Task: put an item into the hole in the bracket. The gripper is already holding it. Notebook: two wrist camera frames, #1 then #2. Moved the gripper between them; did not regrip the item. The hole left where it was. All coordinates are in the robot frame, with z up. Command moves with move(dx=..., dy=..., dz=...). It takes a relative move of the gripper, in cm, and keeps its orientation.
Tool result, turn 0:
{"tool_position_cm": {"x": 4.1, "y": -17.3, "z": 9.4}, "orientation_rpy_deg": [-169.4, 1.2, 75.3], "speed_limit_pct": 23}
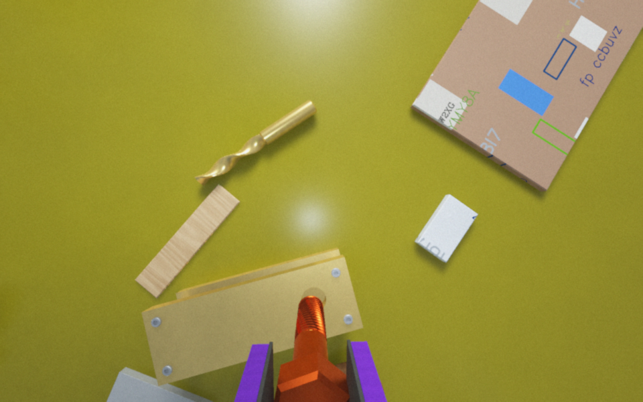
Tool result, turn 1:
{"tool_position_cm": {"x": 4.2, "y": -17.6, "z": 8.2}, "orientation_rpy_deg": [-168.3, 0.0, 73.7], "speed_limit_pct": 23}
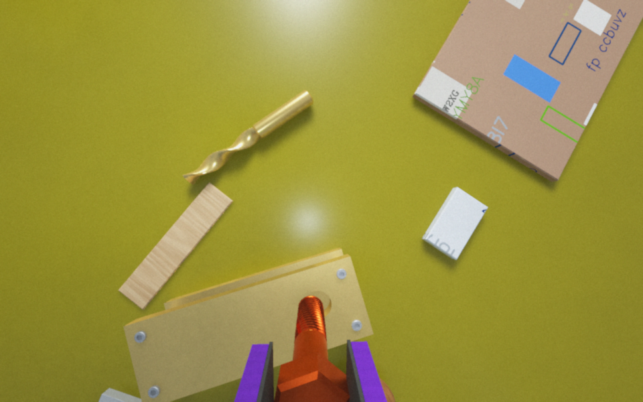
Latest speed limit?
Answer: 23%
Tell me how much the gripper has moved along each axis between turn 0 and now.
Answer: {"x": 0.1, "y": -0.3, "z": -1.2}
